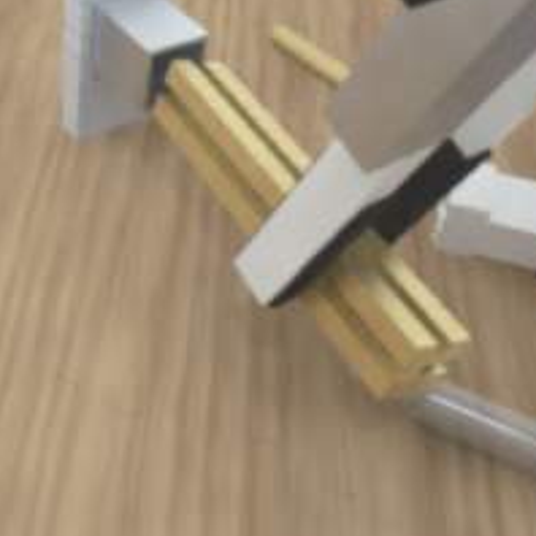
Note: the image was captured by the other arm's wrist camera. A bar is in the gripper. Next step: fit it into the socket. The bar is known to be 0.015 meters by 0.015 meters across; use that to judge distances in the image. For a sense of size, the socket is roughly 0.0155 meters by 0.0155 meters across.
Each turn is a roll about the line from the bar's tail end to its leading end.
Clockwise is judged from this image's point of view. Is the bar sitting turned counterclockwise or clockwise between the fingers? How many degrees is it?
Clockwise, 14 deg
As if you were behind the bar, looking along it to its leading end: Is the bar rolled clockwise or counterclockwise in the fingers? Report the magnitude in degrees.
Clockwise, 14 deg
